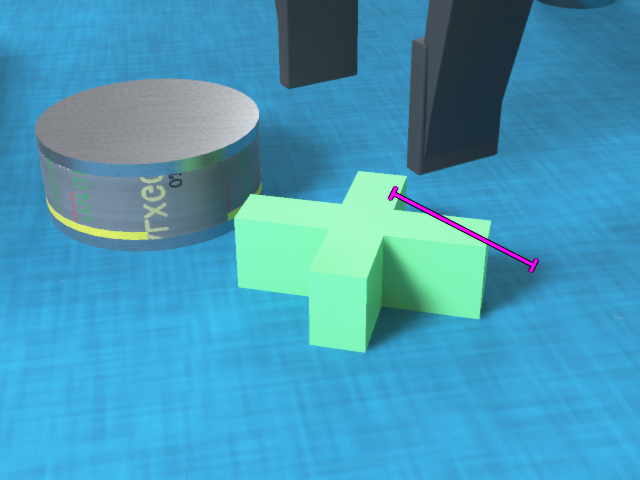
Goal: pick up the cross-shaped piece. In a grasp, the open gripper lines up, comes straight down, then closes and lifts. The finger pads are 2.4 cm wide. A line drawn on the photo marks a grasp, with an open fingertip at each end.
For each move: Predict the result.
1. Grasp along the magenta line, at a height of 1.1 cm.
It slips out as the fingers close.
